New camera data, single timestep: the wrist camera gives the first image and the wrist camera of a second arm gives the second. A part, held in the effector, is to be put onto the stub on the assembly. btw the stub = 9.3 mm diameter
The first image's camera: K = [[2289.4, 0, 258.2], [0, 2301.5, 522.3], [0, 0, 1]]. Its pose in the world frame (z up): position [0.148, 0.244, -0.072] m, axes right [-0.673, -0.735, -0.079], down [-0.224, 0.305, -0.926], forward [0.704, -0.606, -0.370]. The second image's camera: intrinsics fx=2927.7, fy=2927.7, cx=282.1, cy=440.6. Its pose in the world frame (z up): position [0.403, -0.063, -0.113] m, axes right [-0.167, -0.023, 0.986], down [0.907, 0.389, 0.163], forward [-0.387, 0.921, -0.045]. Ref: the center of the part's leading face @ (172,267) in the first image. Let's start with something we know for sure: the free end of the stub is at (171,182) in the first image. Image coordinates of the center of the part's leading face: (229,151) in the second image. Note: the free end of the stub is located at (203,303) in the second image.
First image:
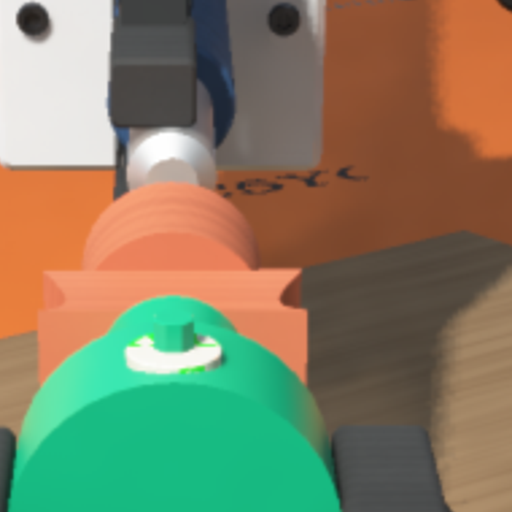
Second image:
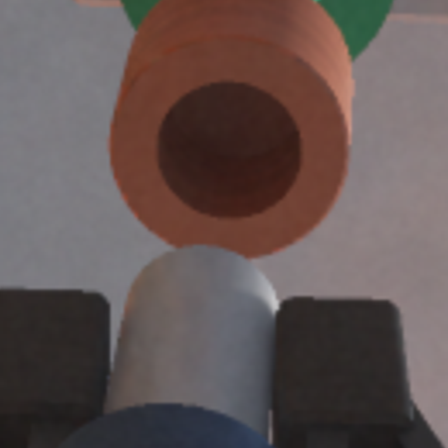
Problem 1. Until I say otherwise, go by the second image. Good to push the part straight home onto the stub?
Yes. It's lined up and straight, so slide it straight on.
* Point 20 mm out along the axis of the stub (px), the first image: (172,247)
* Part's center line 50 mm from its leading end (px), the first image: (174,502)
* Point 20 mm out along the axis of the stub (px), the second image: (222,183)
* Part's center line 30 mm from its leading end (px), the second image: (248,13)
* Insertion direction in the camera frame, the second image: [-0.04, 0.44, -0.90]
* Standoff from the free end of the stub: 26 mm
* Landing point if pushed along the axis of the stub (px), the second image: (206,303)
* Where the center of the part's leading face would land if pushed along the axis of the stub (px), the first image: (171,181)

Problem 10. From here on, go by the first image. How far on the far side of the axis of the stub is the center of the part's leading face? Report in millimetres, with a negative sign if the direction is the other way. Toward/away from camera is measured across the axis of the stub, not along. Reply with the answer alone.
0
